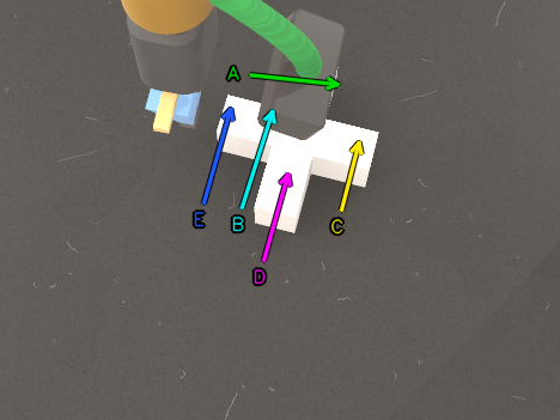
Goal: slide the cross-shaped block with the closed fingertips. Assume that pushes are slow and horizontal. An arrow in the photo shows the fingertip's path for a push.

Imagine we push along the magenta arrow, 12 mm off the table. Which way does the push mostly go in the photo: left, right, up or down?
up

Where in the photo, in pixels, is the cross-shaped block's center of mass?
(297, 141)

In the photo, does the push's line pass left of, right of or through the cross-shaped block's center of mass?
Through it

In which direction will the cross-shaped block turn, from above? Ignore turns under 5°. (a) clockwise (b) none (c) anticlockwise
b
